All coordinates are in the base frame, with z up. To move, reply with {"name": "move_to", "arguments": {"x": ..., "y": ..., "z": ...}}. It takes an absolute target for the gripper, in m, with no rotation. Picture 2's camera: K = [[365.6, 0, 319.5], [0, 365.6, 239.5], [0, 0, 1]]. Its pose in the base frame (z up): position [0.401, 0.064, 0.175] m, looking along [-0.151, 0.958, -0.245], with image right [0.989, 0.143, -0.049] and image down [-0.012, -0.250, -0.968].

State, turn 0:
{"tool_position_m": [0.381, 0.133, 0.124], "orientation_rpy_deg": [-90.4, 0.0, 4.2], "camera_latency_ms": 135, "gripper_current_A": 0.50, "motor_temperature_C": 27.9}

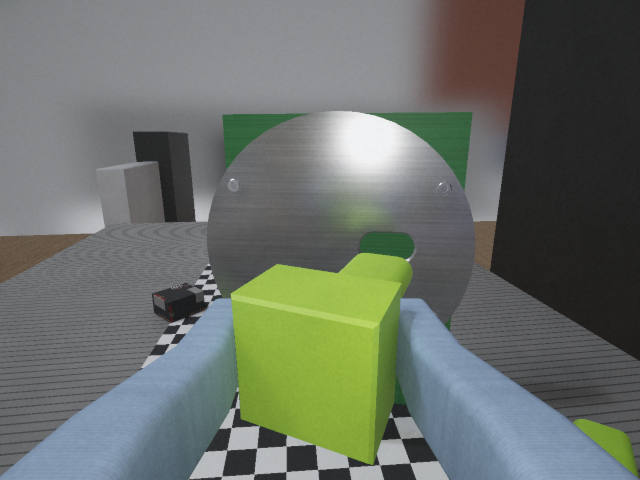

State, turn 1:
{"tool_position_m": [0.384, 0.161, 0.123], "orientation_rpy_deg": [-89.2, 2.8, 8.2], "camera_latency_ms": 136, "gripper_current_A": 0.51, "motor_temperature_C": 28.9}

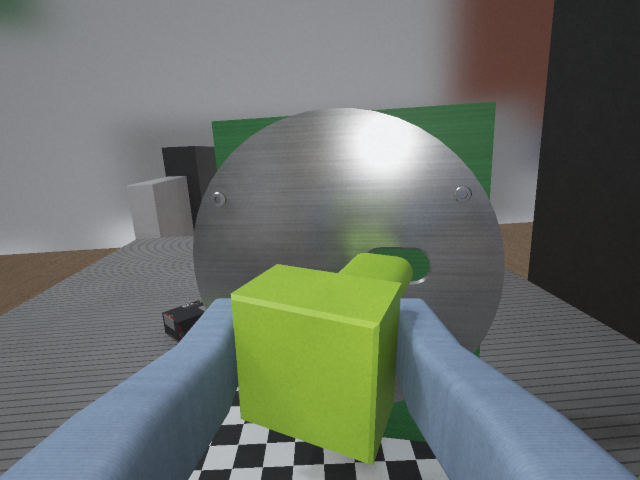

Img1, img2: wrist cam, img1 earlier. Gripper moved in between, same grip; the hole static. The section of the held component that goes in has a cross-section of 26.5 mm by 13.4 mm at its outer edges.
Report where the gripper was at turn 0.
[0.381, 0.133, 0.124]
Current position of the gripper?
[0.384, 0.161, 0.123]
